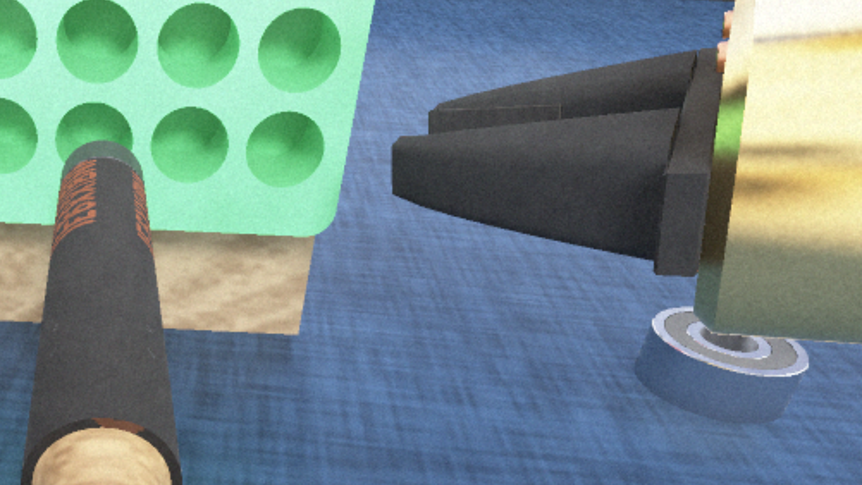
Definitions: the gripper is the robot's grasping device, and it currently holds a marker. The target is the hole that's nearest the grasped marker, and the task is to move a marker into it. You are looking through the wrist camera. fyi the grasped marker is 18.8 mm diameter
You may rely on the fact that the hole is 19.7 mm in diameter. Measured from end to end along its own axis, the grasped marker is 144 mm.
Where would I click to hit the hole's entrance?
(94, 141)
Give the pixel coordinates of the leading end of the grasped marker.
(102, 180)
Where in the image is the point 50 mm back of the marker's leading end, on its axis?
(102, 265)
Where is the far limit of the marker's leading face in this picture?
(98, 215)
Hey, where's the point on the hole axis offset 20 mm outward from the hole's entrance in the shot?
(90, 167)
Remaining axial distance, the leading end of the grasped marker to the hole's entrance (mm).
28.0 mm
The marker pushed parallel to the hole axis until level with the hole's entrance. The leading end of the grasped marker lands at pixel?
(106, 141)
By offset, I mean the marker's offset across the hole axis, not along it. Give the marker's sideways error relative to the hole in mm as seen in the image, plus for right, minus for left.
+3.0 mm
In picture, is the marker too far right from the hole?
Yes
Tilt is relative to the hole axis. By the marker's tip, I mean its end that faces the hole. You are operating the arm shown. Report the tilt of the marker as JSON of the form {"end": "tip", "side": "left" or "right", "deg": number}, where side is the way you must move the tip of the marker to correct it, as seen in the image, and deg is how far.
{"end": "tip", "side": "right", "deg": 1.6}
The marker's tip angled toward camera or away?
away
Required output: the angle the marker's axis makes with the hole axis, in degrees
3.1 degrees
